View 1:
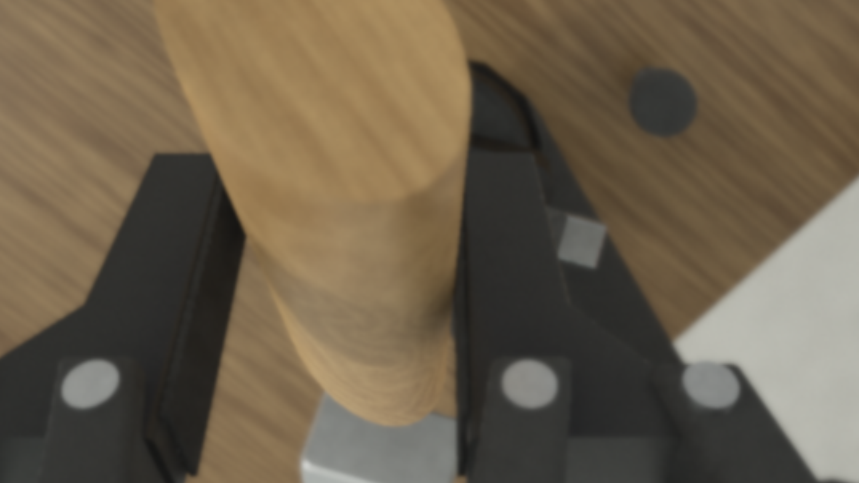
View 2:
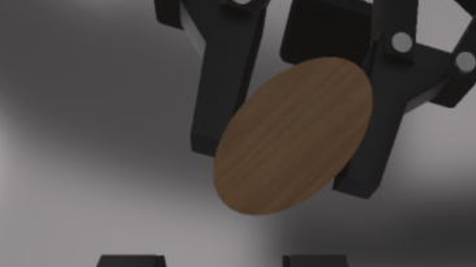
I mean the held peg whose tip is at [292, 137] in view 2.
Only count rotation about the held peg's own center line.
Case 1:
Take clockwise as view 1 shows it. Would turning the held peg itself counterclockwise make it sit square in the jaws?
no
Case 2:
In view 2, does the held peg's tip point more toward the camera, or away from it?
toward
